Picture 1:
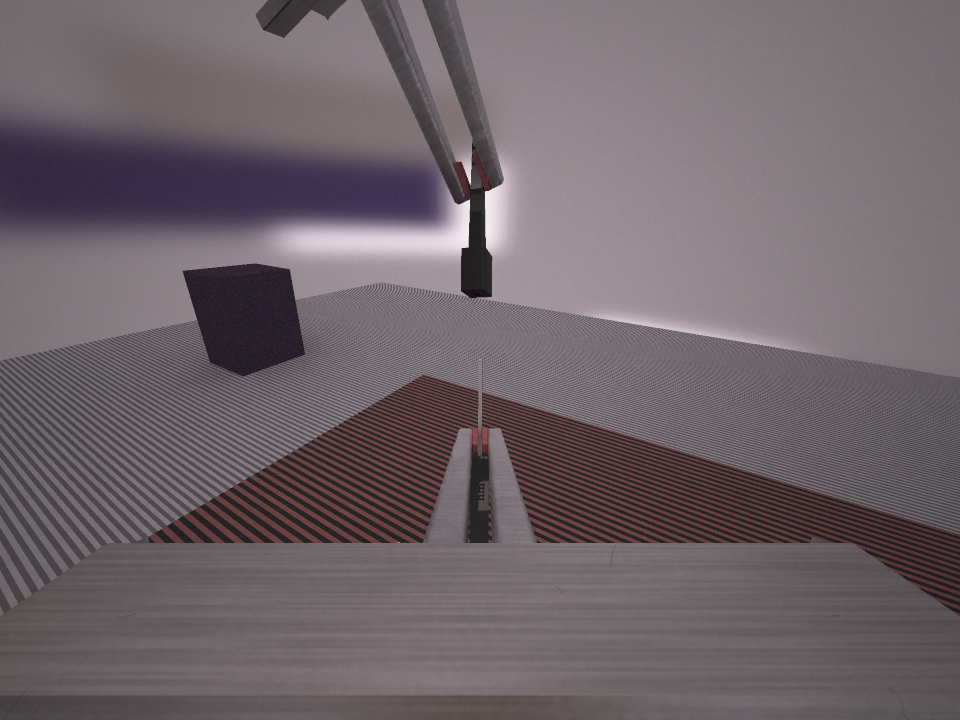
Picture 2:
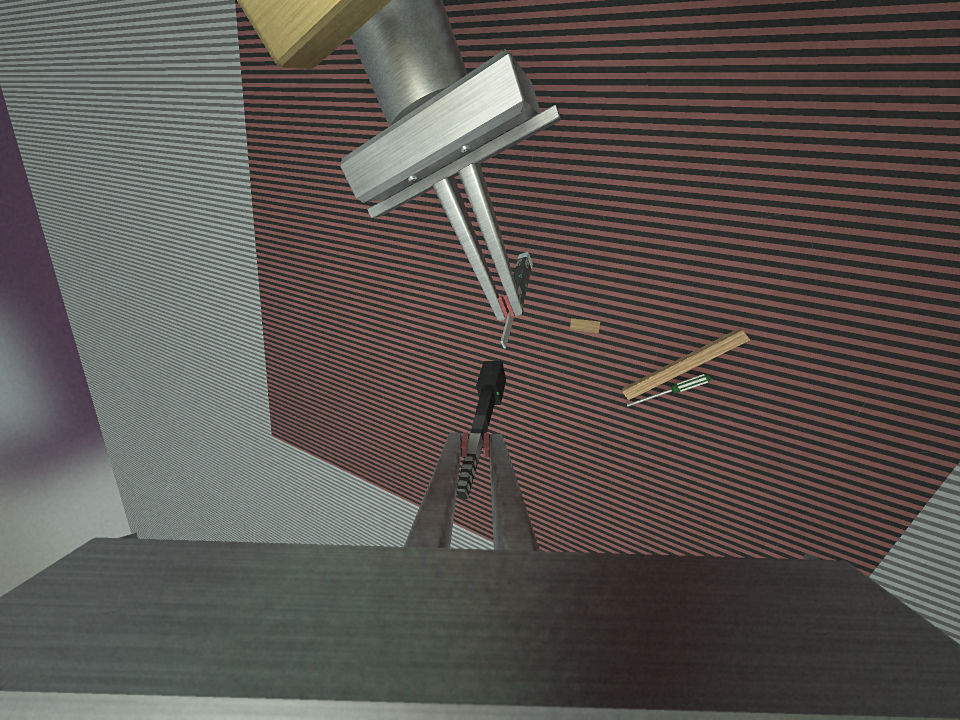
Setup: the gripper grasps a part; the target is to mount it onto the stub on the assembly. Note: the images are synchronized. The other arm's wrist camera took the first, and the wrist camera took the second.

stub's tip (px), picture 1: (480, 359)
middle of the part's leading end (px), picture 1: (476, 294)
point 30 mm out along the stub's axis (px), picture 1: (481, 292)
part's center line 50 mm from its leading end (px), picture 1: (477, 181)
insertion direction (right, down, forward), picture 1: [-0.01, 1.00, -0.02]
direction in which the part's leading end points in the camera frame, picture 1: [-0.01, 1.00, -0.02]
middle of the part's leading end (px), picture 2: (495, 370)
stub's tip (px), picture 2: (503, 345)
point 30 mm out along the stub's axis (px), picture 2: (494, 378)
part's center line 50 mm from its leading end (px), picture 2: (474, 447)
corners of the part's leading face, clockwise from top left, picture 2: (483, 360), (502, 360), (506, 380), (488, 380)
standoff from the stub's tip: 28.2 mm
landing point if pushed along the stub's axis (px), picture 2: (503, 340)
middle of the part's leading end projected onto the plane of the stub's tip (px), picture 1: (476, 358)

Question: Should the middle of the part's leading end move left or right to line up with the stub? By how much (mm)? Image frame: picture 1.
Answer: right, 1.8 mm

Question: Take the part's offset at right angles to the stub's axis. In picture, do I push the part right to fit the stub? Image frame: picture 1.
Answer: Yes

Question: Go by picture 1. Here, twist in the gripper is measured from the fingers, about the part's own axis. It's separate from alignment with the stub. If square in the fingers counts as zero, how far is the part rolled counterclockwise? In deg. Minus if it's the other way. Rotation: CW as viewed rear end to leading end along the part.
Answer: 13

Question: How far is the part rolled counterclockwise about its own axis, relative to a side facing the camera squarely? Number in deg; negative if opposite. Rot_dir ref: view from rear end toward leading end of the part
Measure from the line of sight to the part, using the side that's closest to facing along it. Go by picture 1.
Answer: -16

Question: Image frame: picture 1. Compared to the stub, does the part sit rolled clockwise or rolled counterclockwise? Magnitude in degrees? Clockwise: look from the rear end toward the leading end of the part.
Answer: clockwise, 13°

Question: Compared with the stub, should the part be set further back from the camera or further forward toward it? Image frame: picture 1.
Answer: Further back

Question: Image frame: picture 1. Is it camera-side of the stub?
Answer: Yes.
